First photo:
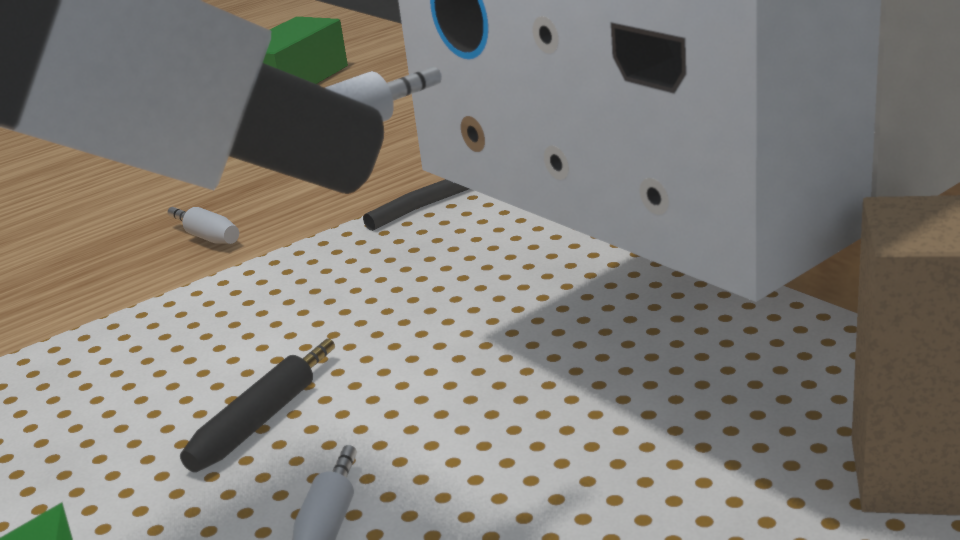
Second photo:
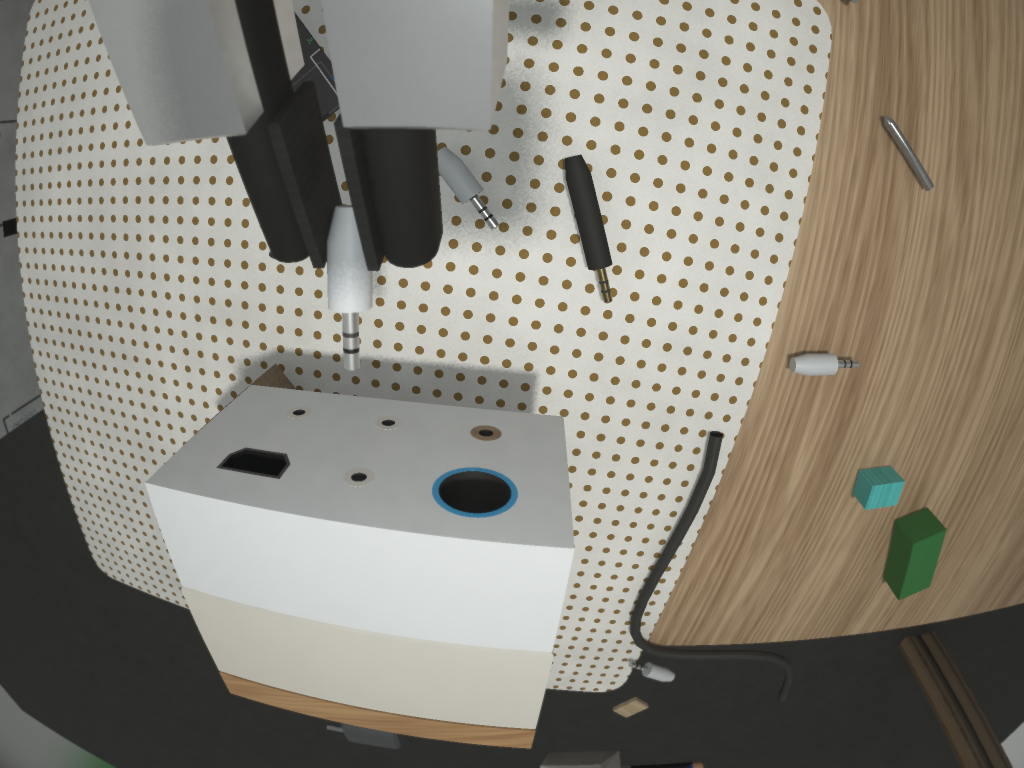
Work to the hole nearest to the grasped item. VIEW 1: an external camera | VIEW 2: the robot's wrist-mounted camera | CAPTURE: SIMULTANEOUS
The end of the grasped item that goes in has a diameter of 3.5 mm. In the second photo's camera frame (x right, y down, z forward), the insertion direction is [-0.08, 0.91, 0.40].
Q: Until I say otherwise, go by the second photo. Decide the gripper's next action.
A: It's lined up and straight, so slide it straight in.
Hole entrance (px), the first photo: (545, 34)
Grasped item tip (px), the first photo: (437, 74)
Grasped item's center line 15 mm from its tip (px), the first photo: (373, 97)
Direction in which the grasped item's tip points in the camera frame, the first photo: [0.76, -0.37, 0.53]
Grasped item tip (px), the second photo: (352, 369)
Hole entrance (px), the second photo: (358, 477)
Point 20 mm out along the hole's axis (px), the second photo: (353, 402)
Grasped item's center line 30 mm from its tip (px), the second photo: (350, 229)
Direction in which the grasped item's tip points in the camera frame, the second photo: [-0.08, 0.91, 0.40]
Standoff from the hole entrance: 28.0 mm
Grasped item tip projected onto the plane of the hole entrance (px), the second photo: (358, 477)
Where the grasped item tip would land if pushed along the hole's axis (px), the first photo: (545, 34)
